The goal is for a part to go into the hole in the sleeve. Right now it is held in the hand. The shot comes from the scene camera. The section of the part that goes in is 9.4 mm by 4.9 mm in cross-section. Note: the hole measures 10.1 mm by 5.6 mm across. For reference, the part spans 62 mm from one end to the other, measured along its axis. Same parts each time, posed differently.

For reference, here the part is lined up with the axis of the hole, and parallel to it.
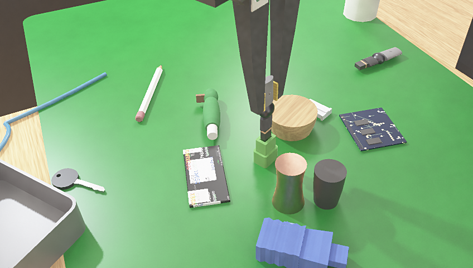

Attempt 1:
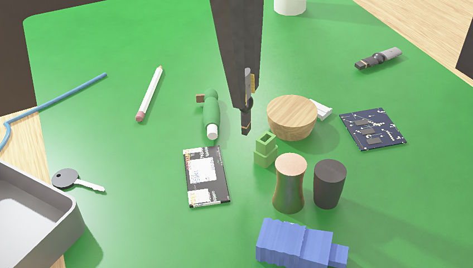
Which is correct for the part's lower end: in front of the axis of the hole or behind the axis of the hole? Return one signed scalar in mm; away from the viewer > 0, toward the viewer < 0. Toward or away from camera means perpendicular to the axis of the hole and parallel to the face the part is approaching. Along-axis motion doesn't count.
-4.7
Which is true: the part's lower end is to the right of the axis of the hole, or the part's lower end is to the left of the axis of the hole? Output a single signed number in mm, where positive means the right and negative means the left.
-17.3
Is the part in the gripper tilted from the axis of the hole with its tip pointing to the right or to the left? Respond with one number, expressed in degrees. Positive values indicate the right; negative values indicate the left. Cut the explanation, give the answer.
0.0
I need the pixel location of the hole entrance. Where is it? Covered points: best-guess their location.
(265, 137)
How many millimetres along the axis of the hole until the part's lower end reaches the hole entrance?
11.0 mm

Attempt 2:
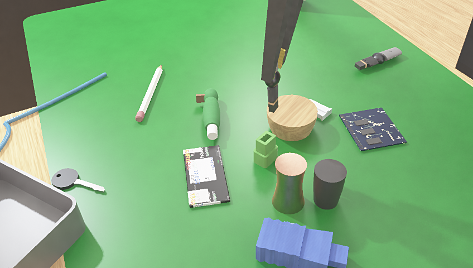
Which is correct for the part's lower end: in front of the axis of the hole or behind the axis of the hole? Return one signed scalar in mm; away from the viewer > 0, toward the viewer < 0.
+5.3
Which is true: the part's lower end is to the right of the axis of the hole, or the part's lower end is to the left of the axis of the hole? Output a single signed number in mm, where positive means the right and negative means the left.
+6.1
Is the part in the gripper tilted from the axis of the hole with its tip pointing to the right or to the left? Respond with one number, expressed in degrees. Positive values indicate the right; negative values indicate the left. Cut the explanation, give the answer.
+3.3
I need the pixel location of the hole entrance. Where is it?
(265, 137)
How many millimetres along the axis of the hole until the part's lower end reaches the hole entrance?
28.5 mm

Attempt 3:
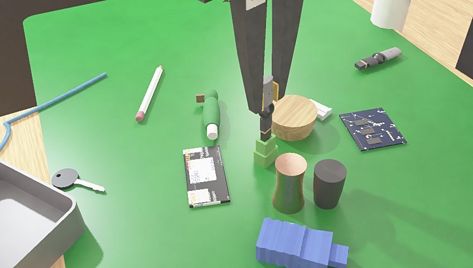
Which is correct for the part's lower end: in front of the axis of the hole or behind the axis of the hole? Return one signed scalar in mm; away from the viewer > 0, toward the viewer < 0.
0.0
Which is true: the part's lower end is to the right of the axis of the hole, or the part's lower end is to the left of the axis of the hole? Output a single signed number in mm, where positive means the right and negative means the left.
0.0
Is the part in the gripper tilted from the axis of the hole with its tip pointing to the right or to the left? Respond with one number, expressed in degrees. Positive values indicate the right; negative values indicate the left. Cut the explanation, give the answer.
+0.2
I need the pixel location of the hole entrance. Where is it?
(265, 137)
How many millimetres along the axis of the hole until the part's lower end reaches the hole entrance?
0.9 mm

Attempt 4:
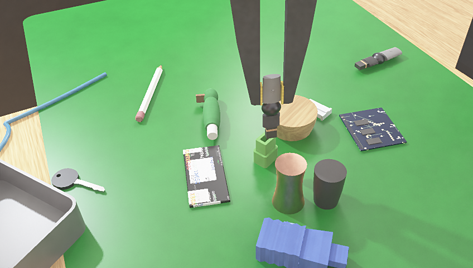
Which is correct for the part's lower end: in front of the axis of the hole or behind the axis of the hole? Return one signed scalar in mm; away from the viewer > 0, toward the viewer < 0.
-3.9
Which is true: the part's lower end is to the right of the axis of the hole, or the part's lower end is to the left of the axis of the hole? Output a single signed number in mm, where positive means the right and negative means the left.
+4.4
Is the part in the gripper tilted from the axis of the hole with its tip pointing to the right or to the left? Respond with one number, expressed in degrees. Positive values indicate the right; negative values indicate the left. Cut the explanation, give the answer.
+0.7
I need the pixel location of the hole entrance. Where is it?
(265, 137)
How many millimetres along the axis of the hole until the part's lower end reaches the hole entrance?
5.1 mm

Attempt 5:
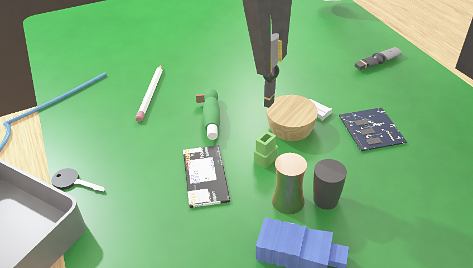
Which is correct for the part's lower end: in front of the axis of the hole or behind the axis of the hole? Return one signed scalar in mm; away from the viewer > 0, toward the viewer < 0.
-1.4
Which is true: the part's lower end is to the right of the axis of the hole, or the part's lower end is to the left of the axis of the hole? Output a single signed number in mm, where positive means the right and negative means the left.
+2.0
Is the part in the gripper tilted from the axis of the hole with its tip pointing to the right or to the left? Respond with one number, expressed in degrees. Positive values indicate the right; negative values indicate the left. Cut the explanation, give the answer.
-1.7
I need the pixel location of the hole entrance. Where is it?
(265, 137)
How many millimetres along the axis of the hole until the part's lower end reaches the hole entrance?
38.9 mm

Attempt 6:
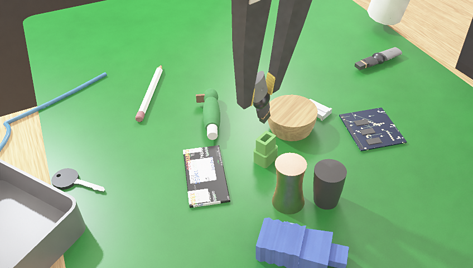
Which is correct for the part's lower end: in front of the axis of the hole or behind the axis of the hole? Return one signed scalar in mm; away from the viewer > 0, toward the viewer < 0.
-1.1
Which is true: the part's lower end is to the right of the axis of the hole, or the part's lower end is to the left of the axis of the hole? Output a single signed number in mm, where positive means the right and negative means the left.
-1.0
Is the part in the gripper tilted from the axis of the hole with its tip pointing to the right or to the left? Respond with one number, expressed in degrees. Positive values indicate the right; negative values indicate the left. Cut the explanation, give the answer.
+5.7
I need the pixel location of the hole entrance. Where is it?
(265, 137)
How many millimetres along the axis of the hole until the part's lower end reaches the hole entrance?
23.0 mm

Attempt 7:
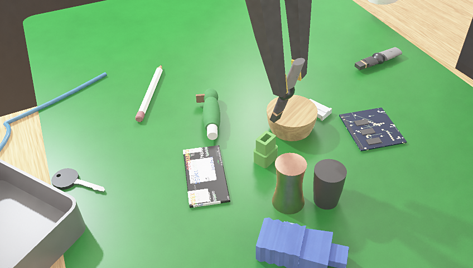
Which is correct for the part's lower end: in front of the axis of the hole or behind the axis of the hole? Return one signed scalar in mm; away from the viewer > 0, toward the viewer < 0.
+1.1
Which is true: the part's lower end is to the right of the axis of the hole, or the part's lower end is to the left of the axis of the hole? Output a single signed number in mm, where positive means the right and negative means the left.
+7.3
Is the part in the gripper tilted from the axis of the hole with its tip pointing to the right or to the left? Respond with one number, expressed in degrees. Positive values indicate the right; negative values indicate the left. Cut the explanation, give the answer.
-15.9
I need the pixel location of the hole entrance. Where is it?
(265, 137)
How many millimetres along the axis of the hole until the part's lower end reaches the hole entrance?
20.7 mm
